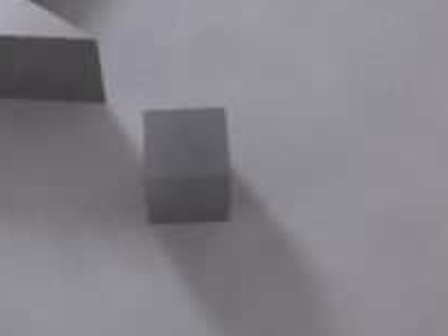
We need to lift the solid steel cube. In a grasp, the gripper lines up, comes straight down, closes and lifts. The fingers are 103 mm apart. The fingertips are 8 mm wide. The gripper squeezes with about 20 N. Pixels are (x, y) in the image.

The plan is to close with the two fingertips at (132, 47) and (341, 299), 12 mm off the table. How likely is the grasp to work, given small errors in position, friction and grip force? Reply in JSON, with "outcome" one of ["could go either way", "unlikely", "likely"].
{"outcome": "could go either way"}
